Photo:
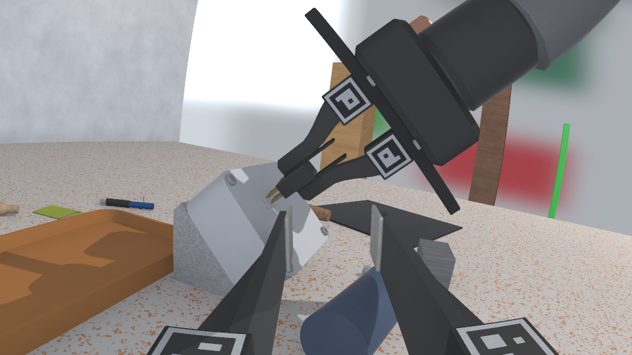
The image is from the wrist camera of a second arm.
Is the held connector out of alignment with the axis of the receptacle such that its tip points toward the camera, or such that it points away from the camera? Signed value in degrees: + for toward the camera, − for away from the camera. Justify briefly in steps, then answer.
If it were straight, the held connector would be seen about 65° from end-on
It's seen about 64° from end-on
Its rear end leans 65 - 64 = 1° toward the camera, so its tip points away from the camera
So: -1
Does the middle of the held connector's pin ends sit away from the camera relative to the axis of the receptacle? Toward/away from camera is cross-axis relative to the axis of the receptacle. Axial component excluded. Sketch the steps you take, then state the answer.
Tip at (270, 197), receptacle at (269, 203)
Gap along the axis ≈ 1.6 mm
Pushed straight in, it lands at (268, 199)
Its miss has a component of 1.8 px away from the camera
Scale that way ≈ 0.85 px/mm
Offset = 1.8 / 0.85 = 2.1 mm
So: Yes
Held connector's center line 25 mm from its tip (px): (308, 170)
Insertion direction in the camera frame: [-0.78, 0.55, 0.30]
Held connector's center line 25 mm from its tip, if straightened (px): (308, 170)
